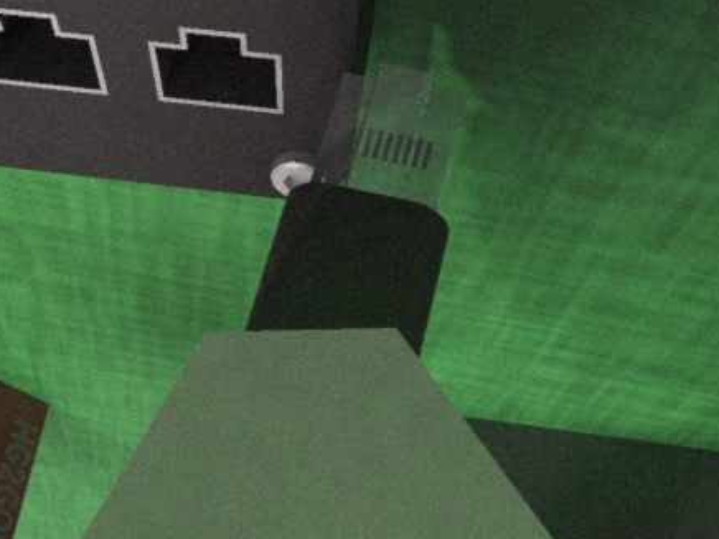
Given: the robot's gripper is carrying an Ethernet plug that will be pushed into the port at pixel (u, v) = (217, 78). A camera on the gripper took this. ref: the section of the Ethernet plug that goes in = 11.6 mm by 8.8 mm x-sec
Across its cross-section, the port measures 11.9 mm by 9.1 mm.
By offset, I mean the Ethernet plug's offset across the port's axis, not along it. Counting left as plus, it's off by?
-18.1 mm

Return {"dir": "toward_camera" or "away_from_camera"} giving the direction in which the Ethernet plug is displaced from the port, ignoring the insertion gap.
{"dir": "toward_camera"}

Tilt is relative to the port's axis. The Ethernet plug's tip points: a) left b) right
b

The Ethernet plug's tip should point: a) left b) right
a
